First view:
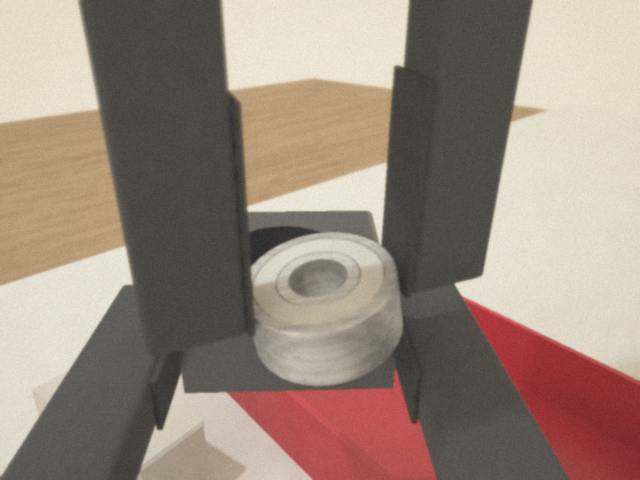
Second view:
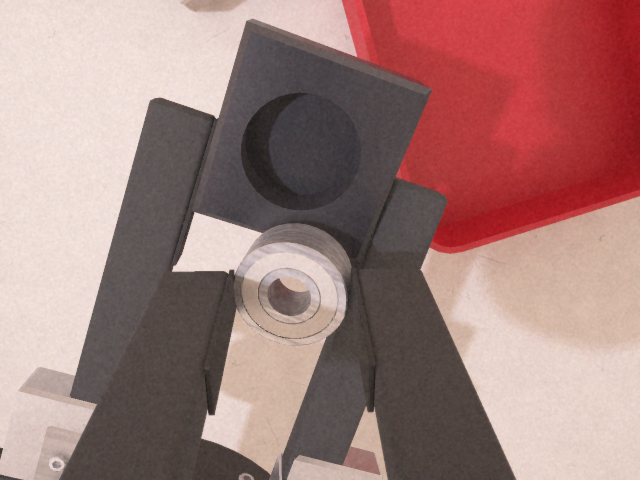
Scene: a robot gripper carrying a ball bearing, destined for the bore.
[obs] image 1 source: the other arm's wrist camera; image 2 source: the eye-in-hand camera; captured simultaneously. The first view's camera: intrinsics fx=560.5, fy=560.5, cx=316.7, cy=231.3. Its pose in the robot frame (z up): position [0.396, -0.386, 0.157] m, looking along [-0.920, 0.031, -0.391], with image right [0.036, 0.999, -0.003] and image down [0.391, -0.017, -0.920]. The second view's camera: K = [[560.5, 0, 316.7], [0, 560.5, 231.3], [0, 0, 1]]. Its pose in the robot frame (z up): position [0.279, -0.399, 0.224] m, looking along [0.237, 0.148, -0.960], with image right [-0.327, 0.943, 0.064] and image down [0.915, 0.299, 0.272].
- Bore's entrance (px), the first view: (282, 256)
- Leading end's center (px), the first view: (327, 326)
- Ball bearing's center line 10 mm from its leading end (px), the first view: (318, 279)
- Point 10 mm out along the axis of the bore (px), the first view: (280, 212)
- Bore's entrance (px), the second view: (301, 153)
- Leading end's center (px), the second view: (298, 273)
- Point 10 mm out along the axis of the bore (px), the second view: (301, 167)
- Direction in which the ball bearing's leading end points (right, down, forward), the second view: [0.15, -0.39, 0.91]
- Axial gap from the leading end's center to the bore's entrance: 2.3 mm
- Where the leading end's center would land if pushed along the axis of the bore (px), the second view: (298, 269)
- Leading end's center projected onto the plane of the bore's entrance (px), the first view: (327, 337)

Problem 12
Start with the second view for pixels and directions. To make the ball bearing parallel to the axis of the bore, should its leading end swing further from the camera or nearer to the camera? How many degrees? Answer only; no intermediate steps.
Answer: 0.9° further

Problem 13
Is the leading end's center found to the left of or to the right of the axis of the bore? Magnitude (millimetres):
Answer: 0.6 mm left

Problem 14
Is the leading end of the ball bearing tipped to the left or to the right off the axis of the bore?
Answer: Right

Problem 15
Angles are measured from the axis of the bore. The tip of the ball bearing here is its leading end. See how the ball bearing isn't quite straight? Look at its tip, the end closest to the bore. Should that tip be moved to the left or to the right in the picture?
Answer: Left

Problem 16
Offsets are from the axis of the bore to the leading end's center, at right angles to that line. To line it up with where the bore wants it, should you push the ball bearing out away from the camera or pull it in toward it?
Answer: Pull in

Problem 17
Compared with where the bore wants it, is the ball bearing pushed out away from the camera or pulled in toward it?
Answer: Pushed out

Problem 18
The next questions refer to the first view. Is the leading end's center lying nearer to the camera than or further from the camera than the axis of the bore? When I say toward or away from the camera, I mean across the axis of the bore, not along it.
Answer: Nearer

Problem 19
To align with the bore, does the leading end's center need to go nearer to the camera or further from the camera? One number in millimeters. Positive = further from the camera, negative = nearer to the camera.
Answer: 25.2
